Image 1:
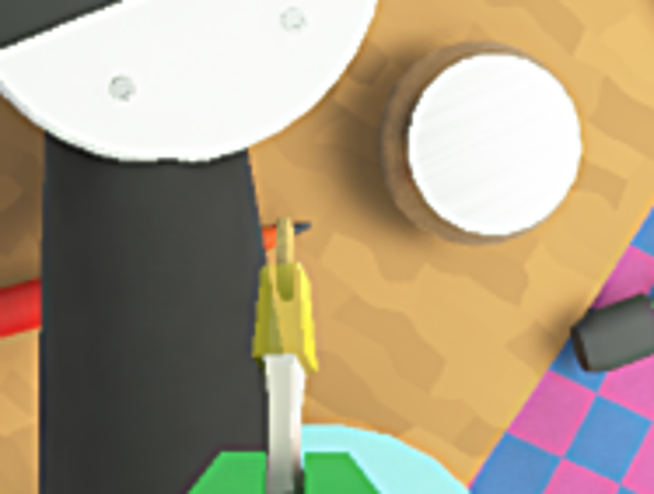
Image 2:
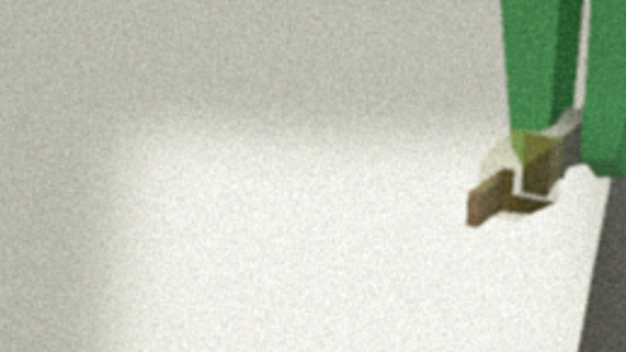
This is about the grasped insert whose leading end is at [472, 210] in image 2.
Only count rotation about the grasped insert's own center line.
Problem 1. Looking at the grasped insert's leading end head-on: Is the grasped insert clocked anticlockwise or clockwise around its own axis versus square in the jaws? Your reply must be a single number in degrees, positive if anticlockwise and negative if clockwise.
-12

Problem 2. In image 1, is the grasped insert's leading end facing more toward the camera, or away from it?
away

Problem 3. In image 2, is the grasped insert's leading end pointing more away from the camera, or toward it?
toward

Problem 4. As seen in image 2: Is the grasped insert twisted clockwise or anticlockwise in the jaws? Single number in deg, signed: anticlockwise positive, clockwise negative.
-12

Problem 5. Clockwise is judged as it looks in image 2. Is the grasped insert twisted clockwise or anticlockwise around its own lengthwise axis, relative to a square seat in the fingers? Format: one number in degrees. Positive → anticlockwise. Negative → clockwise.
-12
